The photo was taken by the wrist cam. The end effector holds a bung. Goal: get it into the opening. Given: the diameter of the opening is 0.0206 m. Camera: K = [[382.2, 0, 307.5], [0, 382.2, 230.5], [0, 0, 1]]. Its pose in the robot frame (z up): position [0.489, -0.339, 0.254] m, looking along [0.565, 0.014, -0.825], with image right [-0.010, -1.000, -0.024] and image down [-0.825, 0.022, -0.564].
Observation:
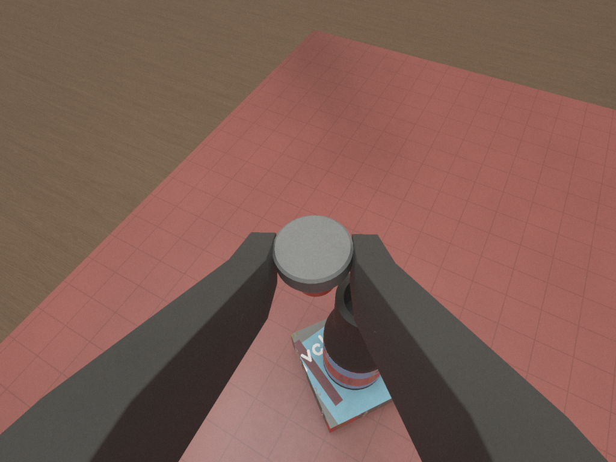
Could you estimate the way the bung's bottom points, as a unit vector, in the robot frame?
[-0.02, -0.05, -1.00]
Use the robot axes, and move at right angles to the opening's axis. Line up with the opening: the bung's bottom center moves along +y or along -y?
-y
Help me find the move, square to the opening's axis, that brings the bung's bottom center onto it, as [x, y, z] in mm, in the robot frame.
[-3.3, -21.7, 0.0]
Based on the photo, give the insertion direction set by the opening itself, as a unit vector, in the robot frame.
[0.00, 0.00, -1.00]
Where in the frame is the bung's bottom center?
[315, 278]
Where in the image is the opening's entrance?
[368, 298]
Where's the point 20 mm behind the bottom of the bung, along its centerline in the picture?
[312, 251]
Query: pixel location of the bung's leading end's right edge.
[336, 280]
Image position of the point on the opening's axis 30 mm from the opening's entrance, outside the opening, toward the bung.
[377, 262]
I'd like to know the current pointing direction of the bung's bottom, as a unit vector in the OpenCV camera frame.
[0.07, 0.58, 0.81]
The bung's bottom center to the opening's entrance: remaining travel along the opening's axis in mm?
13 mm
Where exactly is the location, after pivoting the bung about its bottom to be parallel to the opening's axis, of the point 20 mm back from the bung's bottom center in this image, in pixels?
[315, 252]
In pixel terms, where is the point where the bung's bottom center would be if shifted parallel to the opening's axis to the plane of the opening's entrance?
[316, 291]
